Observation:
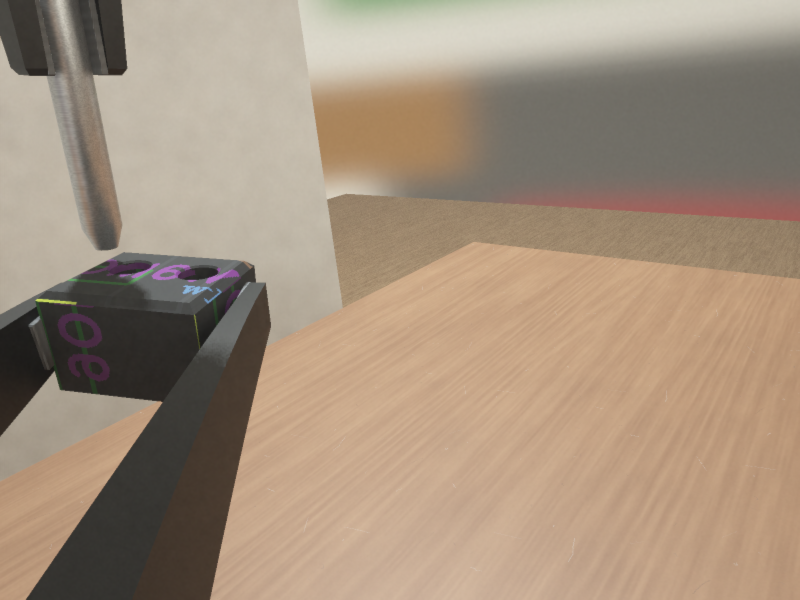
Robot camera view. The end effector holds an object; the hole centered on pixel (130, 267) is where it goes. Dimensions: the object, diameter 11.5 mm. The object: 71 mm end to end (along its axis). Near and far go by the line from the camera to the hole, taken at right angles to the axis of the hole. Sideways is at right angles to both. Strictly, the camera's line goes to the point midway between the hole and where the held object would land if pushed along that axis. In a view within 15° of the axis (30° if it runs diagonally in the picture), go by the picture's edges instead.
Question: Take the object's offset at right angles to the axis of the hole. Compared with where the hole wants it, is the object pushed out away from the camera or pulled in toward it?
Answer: Pushed out
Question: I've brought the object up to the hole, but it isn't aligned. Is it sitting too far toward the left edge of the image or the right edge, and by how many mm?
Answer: The left edge, 5 mm
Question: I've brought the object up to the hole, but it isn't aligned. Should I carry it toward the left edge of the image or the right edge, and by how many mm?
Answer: The right edge, 5 mm
